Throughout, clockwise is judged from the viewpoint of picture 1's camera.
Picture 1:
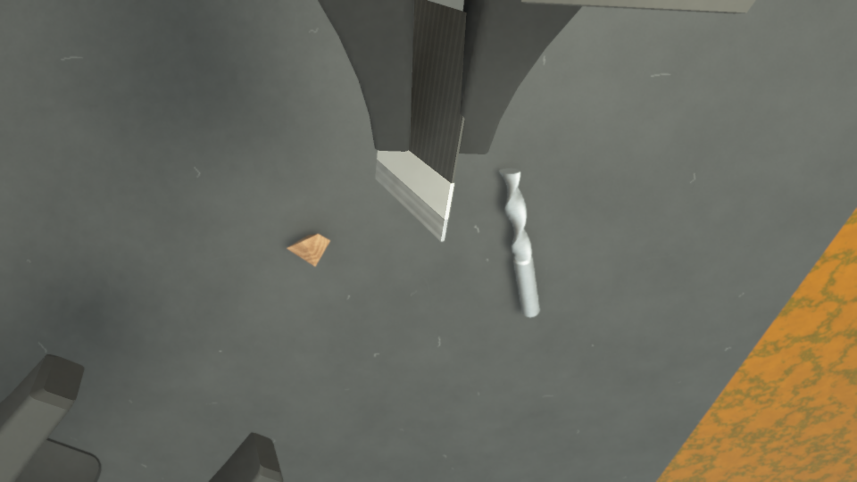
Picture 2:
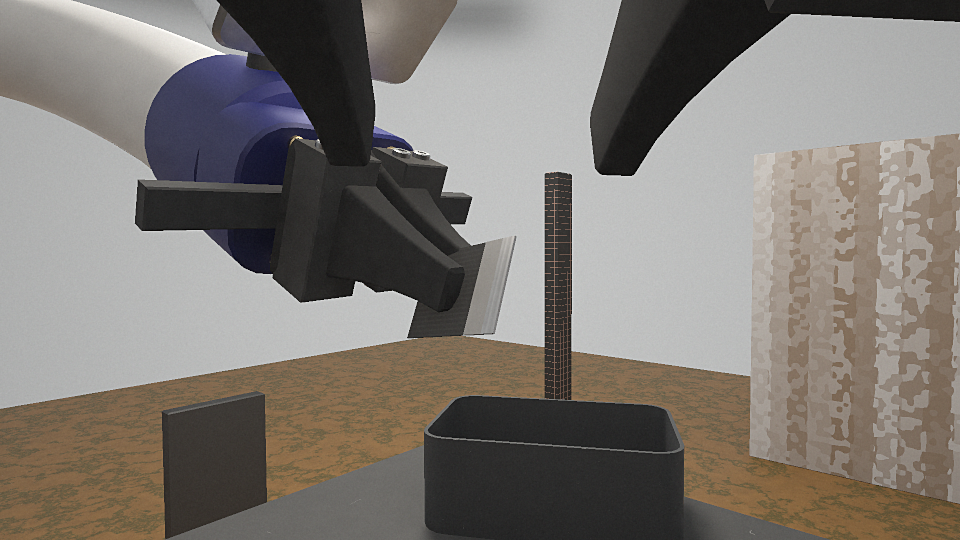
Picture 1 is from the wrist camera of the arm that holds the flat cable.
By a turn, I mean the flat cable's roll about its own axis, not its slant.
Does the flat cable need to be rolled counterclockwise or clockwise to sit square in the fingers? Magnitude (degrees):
28.9 degrees clockwise

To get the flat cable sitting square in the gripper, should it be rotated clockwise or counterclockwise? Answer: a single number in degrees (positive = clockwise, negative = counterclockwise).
+28.9
